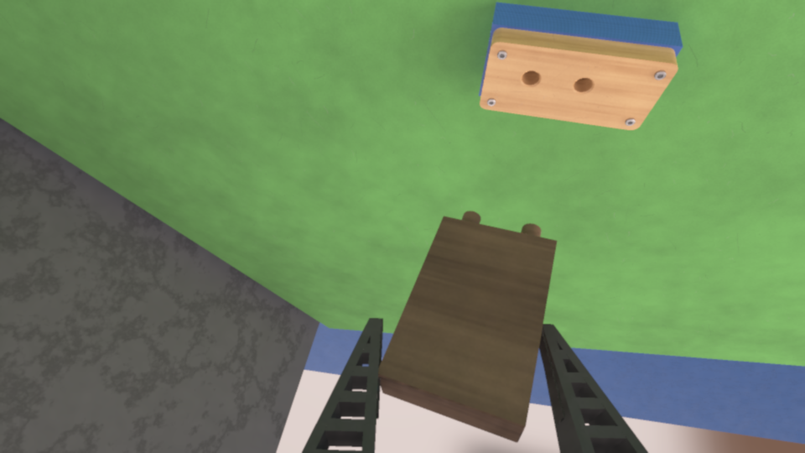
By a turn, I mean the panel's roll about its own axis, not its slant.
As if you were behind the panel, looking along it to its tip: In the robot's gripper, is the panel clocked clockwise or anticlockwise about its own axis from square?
anticlockwise

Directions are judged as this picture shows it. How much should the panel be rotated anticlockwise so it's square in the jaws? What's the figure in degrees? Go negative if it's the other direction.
-8

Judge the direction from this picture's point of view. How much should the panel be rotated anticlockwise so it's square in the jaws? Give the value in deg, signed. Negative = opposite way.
-8

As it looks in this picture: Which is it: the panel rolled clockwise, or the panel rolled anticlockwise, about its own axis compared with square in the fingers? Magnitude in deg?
8 degrees anticlockwise
